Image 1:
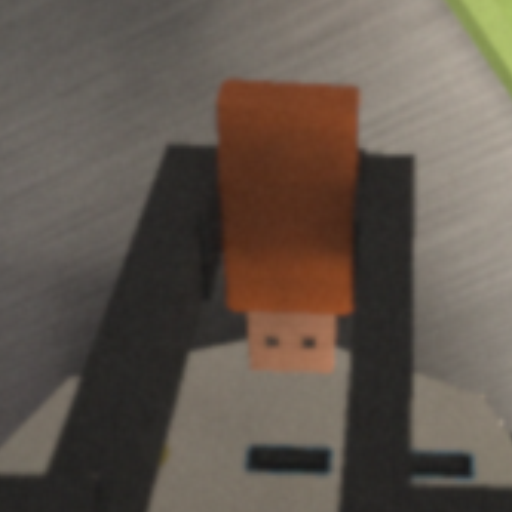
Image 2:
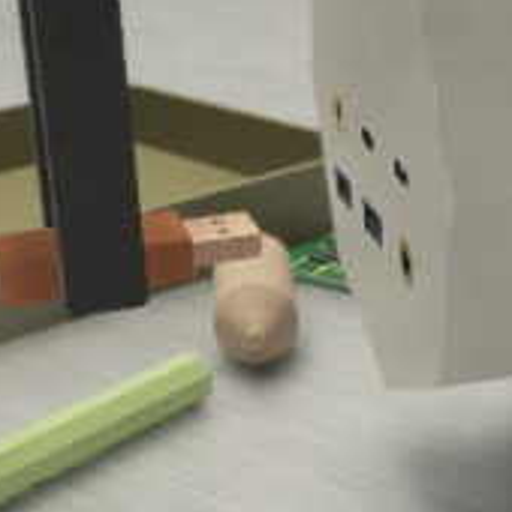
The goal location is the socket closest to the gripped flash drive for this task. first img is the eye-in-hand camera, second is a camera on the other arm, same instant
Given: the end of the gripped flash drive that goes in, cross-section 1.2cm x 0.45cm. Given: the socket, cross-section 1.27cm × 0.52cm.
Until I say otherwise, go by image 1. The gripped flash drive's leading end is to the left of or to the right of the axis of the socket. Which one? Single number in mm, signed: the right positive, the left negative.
0

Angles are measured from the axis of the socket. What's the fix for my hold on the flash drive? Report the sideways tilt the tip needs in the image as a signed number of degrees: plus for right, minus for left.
-2°
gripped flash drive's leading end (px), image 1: [292, 362]
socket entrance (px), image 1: [289, 459]
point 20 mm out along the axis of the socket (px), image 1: [292, 363]
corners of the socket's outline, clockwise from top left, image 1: [249, 446], [330, 448], [329, 473], [246, 470]
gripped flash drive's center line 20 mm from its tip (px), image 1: [291, 251]
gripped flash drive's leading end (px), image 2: [254, 234]
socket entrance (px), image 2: [372, 222]
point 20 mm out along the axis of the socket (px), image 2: [259, 237]
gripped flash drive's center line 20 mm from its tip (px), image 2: [138, 250]
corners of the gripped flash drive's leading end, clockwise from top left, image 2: [246, 211], [261, 232], [263, 257], [248, 235]
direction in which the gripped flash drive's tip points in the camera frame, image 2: [0.96, -0.13, 0.24]
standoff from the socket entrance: 21 mm
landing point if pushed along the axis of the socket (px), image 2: [372, 218]
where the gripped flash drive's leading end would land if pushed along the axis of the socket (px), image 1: [289, 463]
